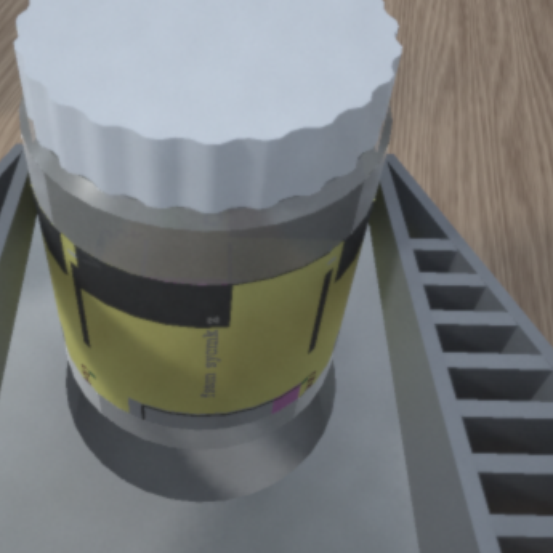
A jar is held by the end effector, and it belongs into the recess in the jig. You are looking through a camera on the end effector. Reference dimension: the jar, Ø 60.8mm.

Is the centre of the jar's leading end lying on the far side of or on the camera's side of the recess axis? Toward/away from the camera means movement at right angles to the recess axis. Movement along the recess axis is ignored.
Far side
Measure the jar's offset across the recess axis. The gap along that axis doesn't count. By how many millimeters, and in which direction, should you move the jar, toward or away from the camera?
4.5 mm toward the camera
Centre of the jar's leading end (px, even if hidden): [200, 326]
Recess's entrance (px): [201, 366]
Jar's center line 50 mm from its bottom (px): [204, 164]
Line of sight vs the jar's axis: 35 degrees
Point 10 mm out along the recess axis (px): [202, 342]
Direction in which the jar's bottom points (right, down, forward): [-0.02, 0.72, 0.69]
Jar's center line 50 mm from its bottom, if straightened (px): [204, 164]
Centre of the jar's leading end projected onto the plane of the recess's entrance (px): [199, 349]
